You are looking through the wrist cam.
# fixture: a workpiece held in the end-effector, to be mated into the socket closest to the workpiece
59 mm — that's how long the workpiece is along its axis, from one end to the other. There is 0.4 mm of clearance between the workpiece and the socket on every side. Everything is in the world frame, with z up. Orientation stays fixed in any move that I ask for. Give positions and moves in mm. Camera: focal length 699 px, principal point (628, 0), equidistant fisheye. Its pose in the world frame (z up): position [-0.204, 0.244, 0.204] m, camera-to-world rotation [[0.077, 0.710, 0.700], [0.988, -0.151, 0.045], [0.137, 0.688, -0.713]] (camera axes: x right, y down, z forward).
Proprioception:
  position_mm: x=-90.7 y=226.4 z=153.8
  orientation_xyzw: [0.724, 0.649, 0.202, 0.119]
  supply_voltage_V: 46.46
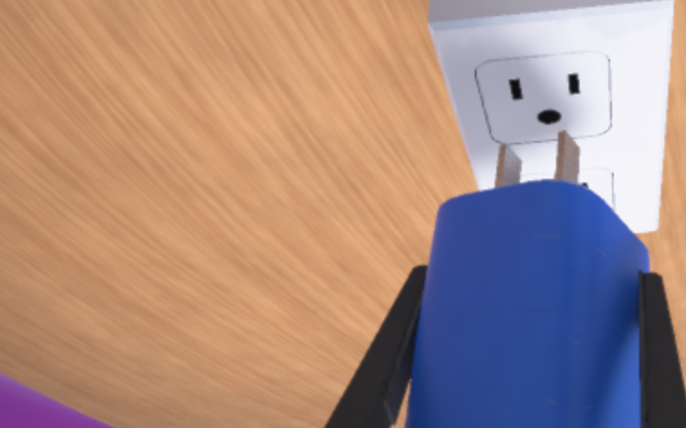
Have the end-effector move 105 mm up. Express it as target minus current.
x=0.0 y=0.0 z=105.0
